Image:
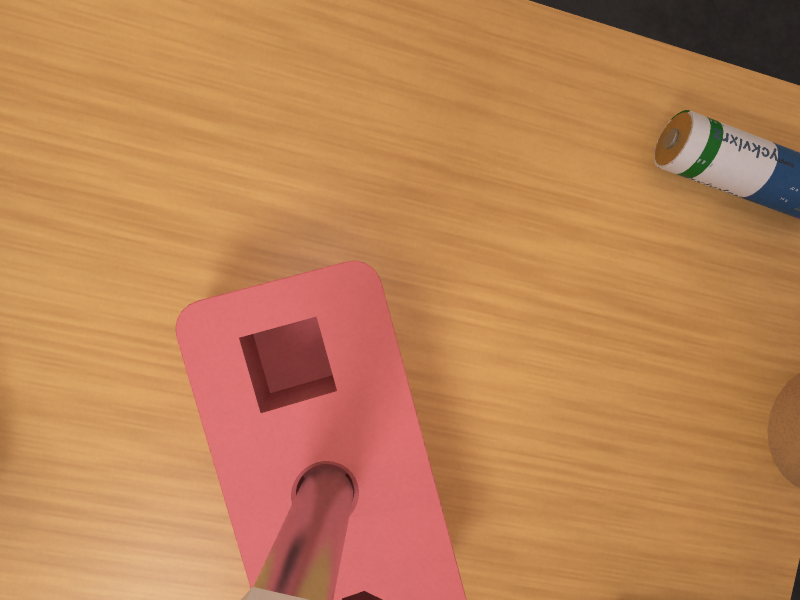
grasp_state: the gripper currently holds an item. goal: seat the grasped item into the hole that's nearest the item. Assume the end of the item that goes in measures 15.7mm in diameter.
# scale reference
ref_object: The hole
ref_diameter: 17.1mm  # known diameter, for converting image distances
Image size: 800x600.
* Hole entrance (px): [325, 494]
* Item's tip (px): [326, 494]
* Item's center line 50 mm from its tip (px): [295, 588]
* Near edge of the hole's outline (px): [324, 465]
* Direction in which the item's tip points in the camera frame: [-0.01, -0.02, 1.00]
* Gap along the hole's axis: 1.2 mm
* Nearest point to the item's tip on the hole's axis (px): [325, 495]
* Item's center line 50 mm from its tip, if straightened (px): [327, 588]
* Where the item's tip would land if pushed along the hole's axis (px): [326, 493]

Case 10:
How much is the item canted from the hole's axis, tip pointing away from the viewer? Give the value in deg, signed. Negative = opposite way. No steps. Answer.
0

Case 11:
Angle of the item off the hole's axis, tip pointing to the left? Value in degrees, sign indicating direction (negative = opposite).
-7
